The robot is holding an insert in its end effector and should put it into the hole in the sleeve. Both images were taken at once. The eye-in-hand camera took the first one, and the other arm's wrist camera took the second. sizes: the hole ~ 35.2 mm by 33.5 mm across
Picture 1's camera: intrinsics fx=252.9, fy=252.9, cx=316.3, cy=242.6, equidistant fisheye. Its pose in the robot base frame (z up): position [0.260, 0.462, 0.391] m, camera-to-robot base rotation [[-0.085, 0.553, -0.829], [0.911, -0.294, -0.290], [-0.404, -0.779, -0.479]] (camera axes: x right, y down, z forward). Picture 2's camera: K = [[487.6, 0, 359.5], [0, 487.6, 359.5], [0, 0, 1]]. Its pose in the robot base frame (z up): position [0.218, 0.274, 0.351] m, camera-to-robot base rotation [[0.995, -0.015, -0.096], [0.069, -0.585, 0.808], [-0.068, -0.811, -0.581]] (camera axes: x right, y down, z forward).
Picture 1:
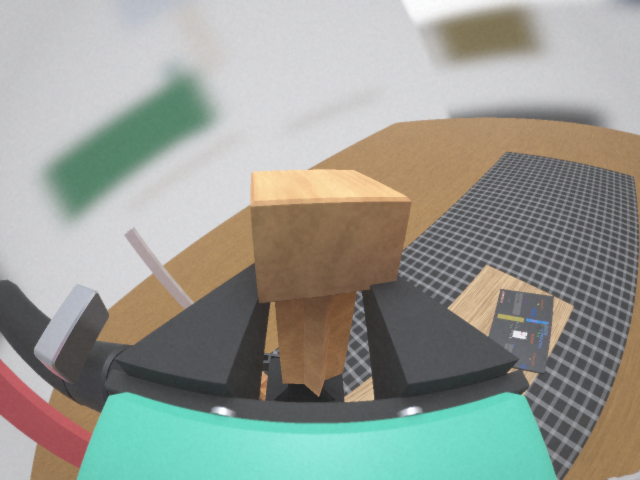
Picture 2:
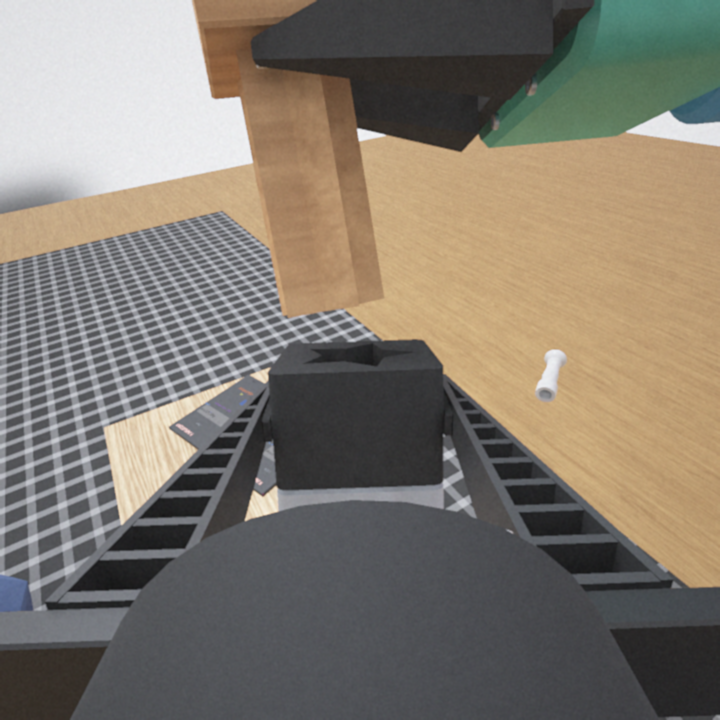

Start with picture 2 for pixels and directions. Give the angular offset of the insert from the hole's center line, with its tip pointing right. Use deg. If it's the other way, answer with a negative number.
8
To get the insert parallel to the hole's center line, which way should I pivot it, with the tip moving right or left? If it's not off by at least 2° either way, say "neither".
Left
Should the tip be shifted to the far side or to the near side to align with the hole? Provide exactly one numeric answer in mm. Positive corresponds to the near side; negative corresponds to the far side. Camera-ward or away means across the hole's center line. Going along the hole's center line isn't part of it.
4.3
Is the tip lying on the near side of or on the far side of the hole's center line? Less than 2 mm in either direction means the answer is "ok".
Far side
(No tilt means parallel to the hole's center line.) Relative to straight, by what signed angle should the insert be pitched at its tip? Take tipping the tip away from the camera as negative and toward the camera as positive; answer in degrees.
-3°
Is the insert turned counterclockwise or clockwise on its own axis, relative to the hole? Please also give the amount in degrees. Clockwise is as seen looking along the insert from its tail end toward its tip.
Counterclockwise, 13°
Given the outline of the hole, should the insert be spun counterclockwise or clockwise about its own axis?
Clockwise
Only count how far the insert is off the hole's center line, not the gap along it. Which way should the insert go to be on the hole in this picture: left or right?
right
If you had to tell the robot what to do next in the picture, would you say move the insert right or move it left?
I'd say move it right.
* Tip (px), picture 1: [311, 370]
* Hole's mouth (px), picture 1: [304, 391]
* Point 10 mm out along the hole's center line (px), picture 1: [303, 385]
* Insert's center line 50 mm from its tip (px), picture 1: [313, 301]
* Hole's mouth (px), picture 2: [355, 354]
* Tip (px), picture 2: [330, 308]
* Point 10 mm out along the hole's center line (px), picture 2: [354, 321]
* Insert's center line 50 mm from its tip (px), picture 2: [299, 136]
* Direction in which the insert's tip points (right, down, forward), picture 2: [0.17, 0.97, 0.17]
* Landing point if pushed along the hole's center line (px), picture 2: [332, 352]
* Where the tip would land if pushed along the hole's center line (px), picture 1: [311, 381]
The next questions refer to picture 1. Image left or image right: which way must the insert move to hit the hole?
Image left
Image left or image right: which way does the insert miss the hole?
Image right
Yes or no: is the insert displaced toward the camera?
No
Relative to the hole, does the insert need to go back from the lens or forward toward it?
Forward toward the lens, 6.8 mm.
